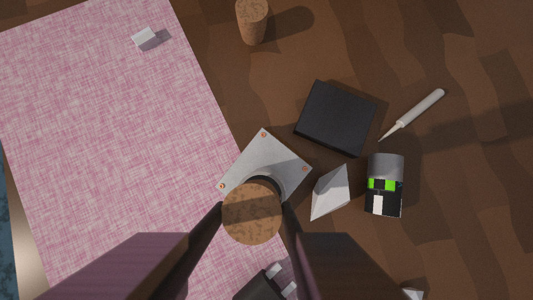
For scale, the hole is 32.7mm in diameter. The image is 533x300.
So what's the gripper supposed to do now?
It's lined up and straight, so slide it straight in.
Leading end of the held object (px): (259, 197)
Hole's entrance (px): (260, 196)
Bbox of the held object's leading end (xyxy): [242, 179, 277, 214]
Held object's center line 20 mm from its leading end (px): (256, 203)
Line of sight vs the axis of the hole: 13 degrees
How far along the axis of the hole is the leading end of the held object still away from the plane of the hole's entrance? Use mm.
Unclear when looking along the axis: probably 0 to 16 mm. A look from the side would settle it.
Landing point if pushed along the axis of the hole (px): (259, 196)
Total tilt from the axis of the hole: 0 degrees
